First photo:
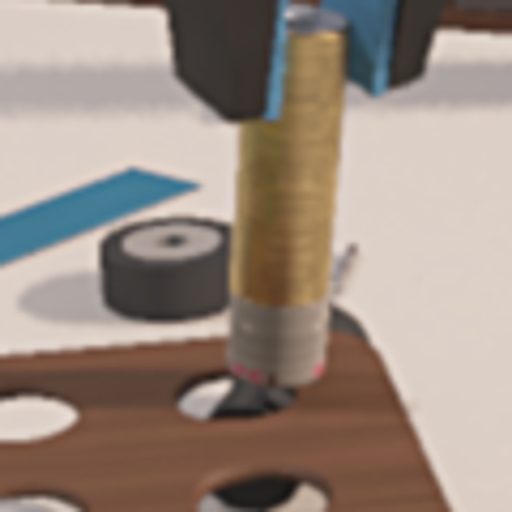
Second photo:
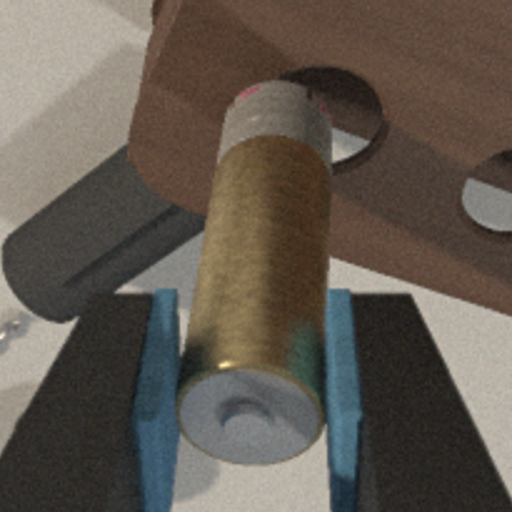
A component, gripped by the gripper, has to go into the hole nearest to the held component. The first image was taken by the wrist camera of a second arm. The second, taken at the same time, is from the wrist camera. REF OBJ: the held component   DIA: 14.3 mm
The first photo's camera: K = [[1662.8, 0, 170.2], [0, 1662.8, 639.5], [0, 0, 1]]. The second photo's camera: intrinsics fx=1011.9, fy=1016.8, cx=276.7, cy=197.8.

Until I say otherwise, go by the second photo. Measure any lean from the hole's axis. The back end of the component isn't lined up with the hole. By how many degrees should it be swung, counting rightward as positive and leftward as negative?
+3.1°
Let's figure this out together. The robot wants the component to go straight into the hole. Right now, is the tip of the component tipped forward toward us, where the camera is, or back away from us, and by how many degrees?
Back away from us, 4.0 degrees.
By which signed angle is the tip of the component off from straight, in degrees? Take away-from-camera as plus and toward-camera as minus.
+4.0°
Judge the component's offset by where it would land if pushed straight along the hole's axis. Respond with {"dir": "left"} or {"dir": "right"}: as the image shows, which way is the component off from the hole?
{"dir": "left"}
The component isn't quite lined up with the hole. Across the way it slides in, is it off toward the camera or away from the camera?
toward
